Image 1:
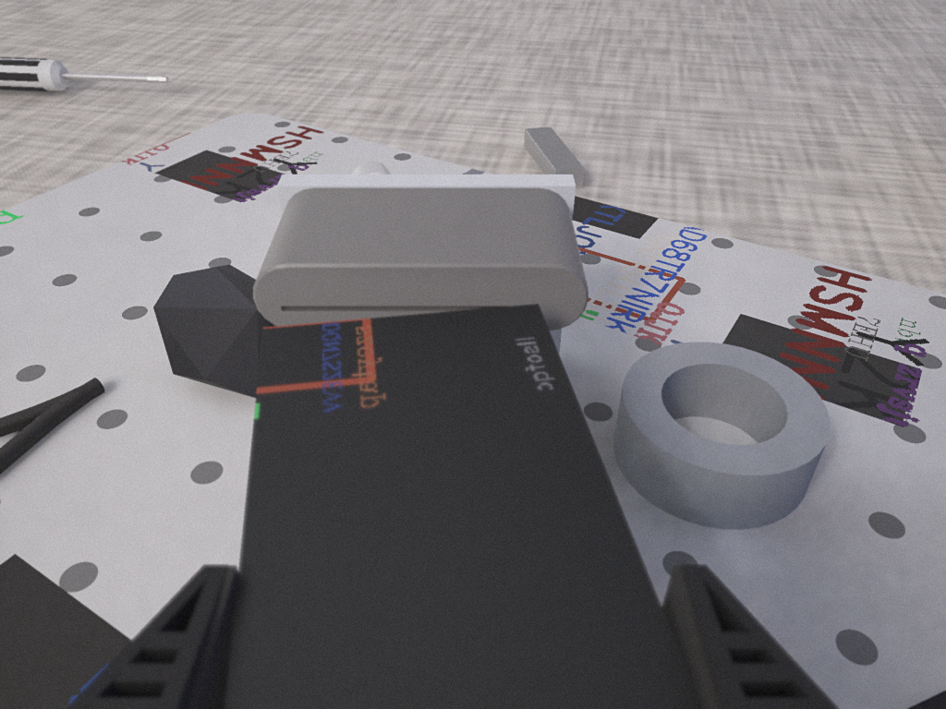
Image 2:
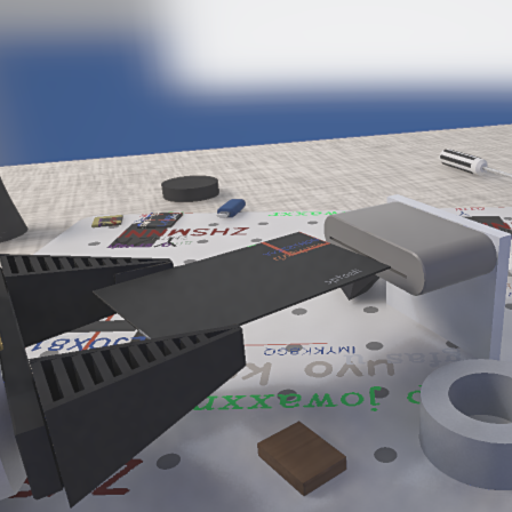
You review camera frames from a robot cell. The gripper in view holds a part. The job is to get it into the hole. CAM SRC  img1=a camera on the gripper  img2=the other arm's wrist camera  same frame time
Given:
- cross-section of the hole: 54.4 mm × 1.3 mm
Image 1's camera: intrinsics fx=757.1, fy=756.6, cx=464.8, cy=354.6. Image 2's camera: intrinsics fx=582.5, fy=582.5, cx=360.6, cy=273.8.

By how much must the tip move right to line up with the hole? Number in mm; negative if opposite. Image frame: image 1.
1.0

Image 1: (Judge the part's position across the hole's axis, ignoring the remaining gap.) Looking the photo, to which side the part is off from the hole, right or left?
Left

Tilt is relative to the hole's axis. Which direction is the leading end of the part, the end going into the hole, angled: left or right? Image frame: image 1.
left

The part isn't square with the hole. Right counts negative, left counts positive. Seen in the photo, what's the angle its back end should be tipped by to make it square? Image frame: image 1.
9°

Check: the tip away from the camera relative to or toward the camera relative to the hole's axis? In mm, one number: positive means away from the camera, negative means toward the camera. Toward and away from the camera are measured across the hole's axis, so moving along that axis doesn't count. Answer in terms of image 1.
-5.3

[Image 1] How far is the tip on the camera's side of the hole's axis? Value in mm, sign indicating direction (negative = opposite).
5.3

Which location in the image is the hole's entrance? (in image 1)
(409, 308)

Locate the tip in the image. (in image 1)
(403, 316)

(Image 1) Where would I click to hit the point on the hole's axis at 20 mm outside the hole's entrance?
(403, 367)

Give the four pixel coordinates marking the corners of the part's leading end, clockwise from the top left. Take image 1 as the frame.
(270, 326), (531, 303), (531, 307), (271, 330)

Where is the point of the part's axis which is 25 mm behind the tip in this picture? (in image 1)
(416, 400)

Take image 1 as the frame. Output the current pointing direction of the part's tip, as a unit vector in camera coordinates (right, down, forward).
[-0.15, -0.61, 0.78]

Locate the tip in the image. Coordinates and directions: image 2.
(341, 248)

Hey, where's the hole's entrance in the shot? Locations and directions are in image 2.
(364, 255)

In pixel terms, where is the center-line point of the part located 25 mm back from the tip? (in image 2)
(290, 265)

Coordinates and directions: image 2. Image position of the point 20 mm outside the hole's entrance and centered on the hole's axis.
(322, 266)

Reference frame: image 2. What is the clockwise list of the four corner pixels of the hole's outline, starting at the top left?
(331, 236), (405, 274), (404, 278), (331, 239)

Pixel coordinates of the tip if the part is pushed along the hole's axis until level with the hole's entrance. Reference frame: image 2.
(364, 242)

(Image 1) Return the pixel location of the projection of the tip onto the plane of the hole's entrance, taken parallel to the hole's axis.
(407, 286)
